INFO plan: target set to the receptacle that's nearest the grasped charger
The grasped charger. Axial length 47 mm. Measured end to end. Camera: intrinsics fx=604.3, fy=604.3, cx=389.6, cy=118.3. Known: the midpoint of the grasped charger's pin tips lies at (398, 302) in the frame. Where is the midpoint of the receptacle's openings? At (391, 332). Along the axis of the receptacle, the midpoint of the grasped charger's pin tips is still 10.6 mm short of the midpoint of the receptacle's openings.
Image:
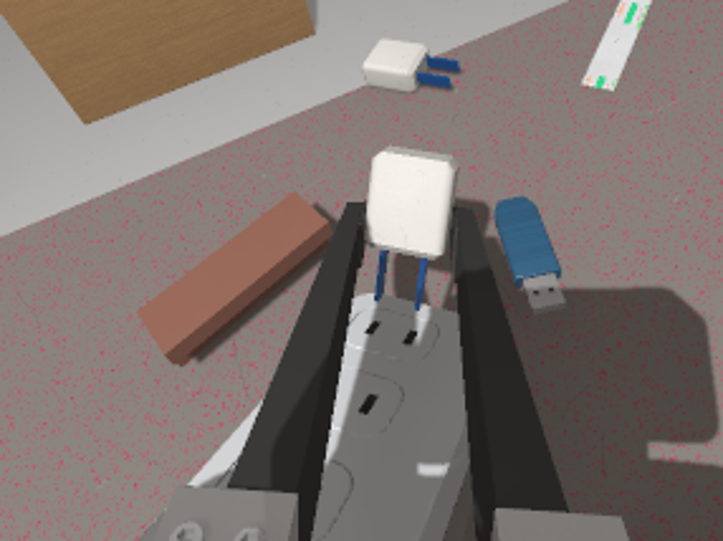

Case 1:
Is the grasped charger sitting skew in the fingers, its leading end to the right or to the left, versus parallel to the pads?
left
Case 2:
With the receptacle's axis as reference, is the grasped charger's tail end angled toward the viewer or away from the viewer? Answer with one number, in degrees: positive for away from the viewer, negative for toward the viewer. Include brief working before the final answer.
If it were straight, the grasped charger would be seen about 58° from end-on
It's seen about 65° from end-on
Its tail end leans 65 - 58 = 7° away from the viewer, so its leading end points toward the viewer
Answer: +7
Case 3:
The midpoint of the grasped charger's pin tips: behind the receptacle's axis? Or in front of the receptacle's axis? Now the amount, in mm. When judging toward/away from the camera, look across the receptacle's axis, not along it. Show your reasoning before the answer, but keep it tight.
Leading end at (398, 302), receptacle at (391, 332)
Gap along the axis ≈ 10.6 mm
Pushed straight in, it lands at (397, 332)
Its miss has a component of 0.6 px away from the viewer
Scale that way ≈ 1.9 px/mm
Offset = 0.6 / 1.9 = 0.3 mm
Answer: 0.3 mm behind
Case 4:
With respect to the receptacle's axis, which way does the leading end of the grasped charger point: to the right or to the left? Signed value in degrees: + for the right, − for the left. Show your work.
Leading end at (398, 302)
30 mm back along its center line: (410, 209)
If it were straight, that would be at (401, 212)
The difference has a component of 8.8 px to the right
At about 3.33 px/mm, that's 8.8 / 3.33 = 2.6 mm
Its tail end leans asin(2.6 / 30) = 5° that way, so its leading end points to the left
Answer: -5
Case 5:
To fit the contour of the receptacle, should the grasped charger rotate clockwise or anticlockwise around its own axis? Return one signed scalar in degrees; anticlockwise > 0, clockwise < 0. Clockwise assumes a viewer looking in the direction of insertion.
-9
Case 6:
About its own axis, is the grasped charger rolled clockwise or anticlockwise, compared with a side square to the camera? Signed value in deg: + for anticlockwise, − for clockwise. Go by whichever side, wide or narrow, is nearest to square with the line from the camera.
-9
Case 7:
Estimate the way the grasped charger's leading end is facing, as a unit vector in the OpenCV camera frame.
[-0.12, 0.98, 0.14]
